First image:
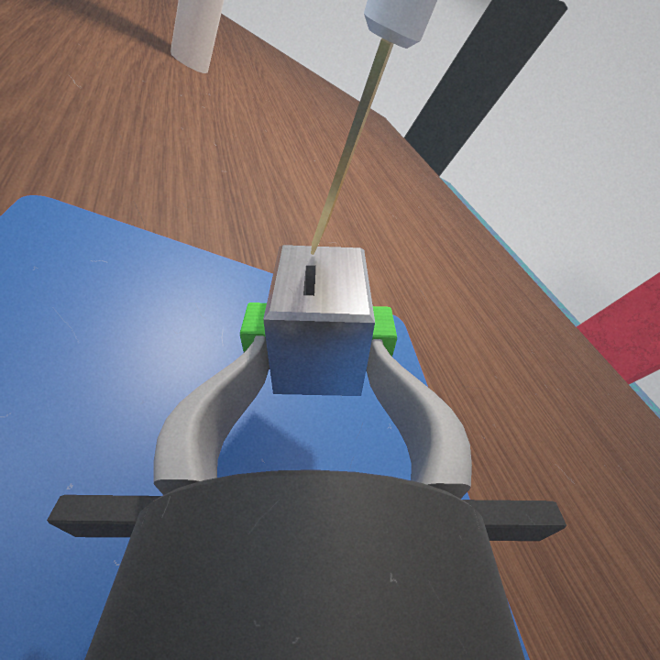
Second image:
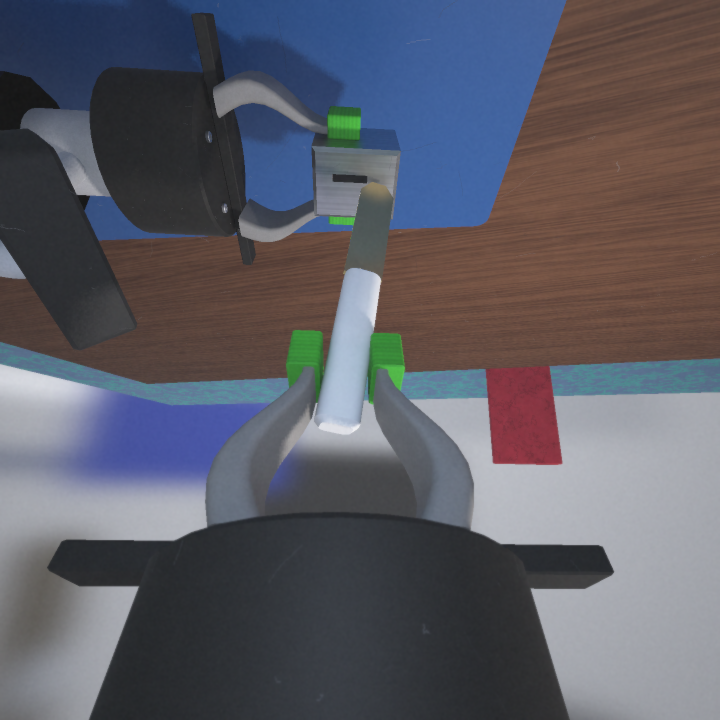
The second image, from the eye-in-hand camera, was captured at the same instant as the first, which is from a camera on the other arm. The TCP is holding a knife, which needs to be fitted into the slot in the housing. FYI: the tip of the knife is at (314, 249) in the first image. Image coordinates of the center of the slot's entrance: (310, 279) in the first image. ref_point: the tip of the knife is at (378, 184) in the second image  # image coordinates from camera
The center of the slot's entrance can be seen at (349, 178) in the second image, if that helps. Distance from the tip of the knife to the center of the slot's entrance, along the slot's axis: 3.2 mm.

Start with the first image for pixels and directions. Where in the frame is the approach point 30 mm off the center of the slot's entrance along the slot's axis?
(310, 188)
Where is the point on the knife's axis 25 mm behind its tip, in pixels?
(337, 185)
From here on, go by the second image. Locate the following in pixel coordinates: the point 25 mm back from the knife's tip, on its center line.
(372, 218)
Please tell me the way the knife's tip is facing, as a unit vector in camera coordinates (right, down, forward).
[0.14, -0.87, 0.48]
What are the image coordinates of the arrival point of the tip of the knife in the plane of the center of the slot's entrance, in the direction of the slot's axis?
(378, 182)
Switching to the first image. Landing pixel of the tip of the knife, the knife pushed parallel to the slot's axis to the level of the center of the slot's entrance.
(314, 256)
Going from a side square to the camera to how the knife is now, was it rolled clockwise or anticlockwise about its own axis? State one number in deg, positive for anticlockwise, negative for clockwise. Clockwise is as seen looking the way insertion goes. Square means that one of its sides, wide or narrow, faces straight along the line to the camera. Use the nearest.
-3
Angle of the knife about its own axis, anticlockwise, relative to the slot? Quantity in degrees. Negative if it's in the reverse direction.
-12
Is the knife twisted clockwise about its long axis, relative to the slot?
yes
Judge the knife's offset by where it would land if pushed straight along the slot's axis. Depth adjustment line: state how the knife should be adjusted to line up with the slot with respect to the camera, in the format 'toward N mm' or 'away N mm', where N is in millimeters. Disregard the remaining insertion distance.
toward 14.4 mm
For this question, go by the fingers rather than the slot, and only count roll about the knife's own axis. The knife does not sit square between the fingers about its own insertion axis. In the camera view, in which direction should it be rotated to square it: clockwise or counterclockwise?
Counterclockwise
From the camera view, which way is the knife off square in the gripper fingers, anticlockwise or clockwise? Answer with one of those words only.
clockwise
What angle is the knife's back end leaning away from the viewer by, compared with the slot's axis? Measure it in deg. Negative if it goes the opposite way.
-8
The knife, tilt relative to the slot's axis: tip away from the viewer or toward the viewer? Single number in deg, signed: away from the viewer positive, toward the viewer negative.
+8
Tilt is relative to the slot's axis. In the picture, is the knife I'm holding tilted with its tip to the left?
Yes
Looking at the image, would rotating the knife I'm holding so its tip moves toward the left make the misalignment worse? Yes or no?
Yes
